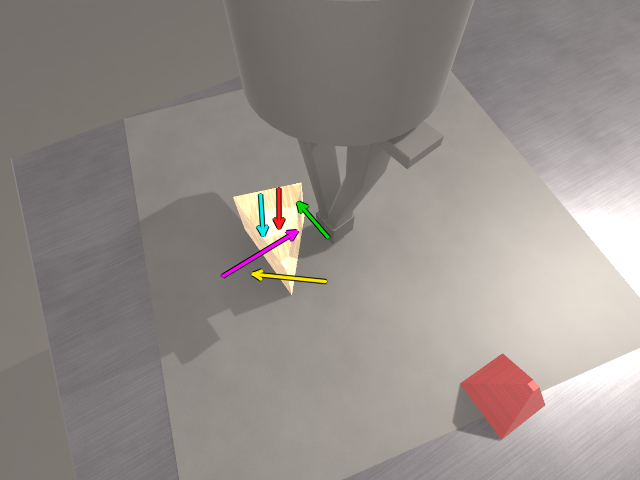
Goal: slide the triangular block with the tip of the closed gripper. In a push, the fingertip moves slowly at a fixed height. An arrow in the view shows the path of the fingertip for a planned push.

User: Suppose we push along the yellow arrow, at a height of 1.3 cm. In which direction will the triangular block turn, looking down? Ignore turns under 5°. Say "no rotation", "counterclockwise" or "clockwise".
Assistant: clockwise
